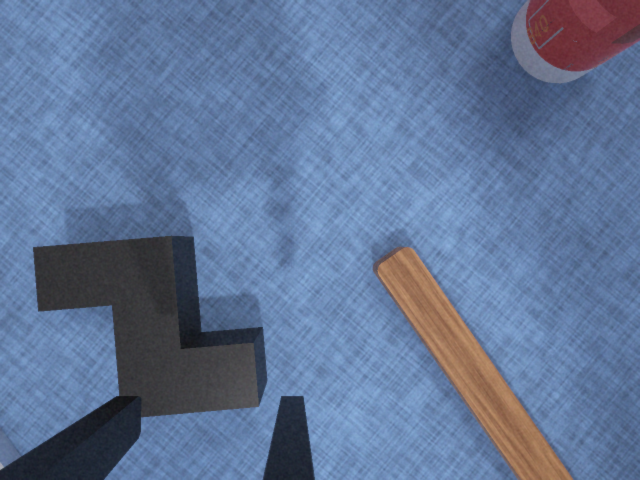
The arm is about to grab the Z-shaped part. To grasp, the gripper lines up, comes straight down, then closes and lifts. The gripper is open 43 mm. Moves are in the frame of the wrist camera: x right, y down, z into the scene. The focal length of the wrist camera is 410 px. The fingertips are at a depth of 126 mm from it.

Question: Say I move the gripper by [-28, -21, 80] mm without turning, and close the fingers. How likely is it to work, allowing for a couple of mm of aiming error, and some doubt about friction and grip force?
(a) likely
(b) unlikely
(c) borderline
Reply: b

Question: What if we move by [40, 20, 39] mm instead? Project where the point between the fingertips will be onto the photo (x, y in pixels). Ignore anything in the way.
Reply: [337, 422]

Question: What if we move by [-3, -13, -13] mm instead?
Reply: [188, 389]

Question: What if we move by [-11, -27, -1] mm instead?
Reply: [174, 326]

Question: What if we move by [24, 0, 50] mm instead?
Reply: [297, 365]

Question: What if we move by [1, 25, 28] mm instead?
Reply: [233, 450]

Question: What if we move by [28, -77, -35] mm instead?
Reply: [296, 136]

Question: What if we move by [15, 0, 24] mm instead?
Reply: [271, 386]

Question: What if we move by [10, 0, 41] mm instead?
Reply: [262, 372]
